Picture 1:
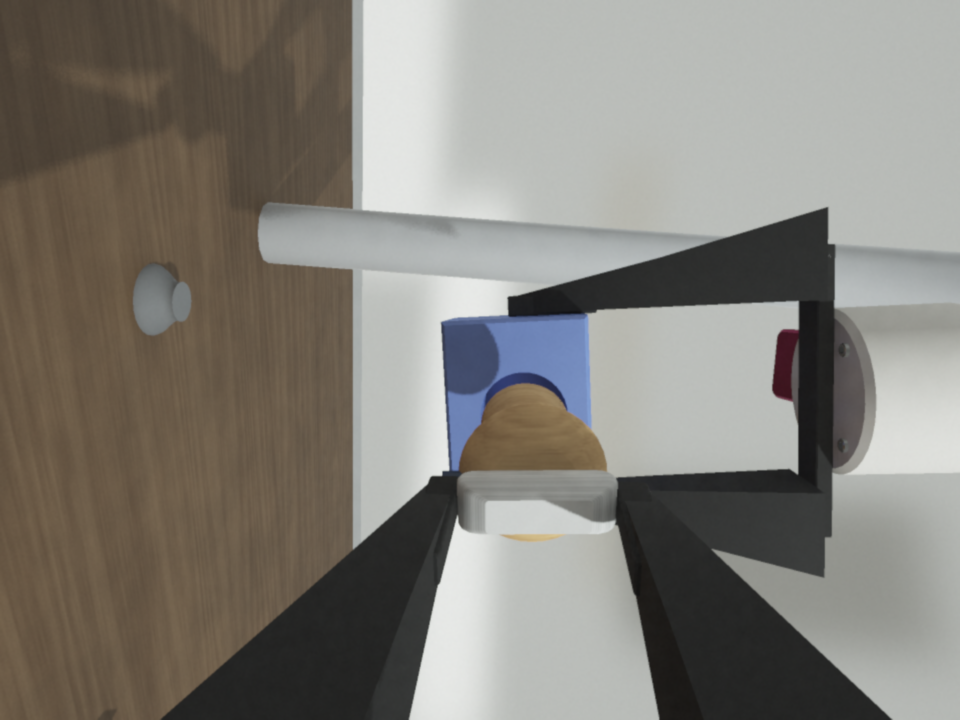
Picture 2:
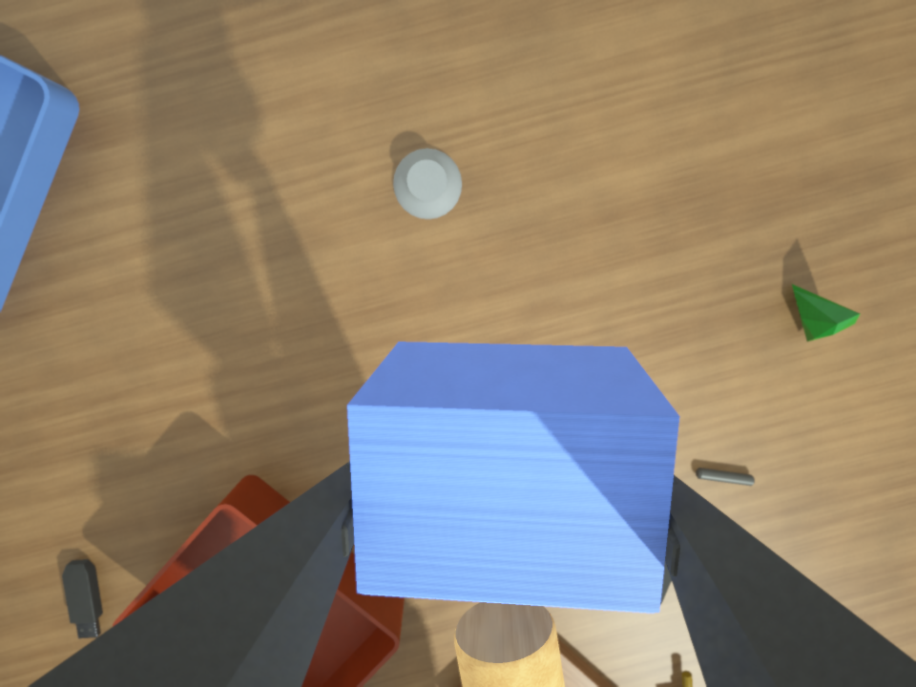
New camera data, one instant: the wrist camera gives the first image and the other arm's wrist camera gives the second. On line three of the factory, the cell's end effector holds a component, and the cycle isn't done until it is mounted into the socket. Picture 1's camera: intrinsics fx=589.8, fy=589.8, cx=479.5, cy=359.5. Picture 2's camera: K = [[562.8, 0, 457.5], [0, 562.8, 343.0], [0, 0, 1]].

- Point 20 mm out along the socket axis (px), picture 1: (523, 427)
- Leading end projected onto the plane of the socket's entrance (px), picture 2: (505, 543)
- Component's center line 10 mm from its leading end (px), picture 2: (508, 657)
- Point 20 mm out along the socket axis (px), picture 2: (513, 607)
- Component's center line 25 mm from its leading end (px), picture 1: (529, 456)
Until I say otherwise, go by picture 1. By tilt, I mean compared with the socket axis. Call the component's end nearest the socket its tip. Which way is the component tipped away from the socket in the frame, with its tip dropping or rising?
rising
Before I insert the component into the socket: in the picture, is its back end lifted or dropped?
Dropped
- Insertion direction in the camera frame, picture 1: [0.08, -0.11, 0.99]
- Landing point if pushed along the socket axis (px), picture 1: (524, 408)
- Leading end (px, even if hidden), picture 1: (524, 423)
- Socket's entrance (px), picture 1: (523, 415)
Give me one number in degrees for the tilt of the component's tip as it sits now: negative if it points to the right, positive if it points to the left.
+3°
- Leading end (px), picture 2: (503, 626)
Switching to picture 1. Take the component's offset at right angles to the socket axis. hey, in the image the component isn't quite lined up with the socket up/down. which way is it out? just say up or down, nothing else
up
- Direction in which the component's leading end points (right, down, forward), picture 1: [0.01, -0.27, 0.96]
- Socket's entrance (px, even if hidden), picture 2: (515, 543)
